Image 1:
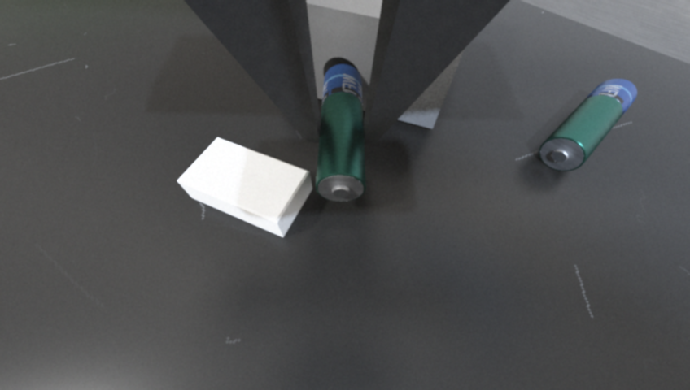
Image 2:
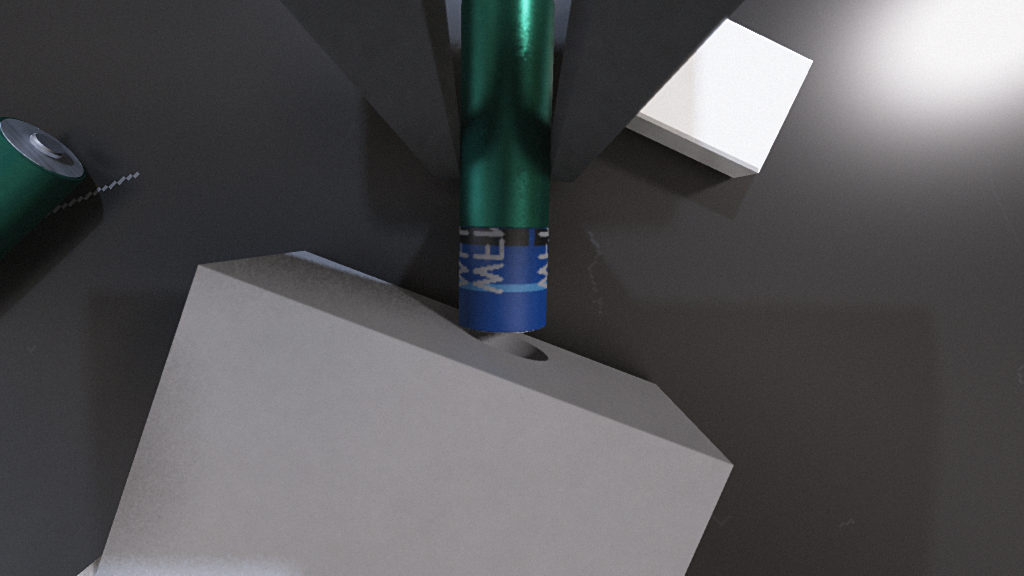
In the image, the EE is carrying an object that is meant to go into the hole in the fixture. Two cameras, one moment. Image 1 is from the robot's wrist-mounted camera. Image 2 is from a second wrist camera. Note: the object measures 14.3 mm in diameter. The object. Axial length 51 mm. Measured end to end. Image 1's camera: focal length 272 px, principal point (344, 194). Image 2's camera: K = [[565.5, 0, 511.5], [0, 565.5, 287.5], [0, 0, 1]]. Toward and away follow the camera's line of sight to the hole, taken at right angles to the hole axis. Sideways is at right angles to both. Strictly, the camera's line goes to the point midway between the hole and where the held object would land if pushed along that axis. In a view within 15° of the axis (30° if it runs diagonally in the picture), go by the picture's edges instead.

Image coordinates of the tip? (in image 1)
(342, 81)

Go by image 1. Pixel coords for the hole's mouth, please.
(341, 76)

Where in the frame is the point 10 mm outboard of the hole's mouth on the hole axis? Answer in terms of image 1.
(332, 92)

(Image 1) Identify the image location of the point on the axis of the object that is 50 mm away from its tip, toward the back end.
(340, 189)

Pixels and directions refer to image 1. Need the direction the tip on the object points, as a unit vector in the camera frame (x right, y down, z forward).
[0.01, -0.84, 0.54]

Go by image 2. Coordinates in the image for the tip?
(502, 325)

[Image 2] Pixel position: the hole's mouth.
(504, 340)

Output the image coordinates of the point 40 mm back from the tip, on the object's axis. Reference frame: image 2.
(506, 71)

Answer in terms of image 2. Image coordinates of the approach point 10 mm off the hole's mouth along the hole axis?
(526, 284)

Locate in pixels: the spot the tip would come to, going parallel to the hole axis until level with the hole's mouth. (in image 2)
(497, 338)

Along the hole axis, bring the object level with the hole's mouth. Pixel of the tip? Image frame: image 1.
(344, 77)

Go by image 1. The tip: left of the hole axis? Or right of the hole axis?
Right

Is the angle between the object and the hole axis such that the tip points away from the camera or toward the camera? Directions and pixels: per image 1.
Away

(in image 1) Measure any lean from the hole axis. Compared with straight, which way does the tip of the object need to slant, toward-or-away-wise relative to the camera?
Toward the camera

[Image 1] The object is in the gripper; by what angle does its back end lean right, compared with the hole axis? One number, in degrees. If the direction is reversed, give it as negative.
17

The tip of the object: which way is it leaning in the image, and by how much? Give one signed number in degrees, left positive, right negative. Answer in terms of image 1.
17°
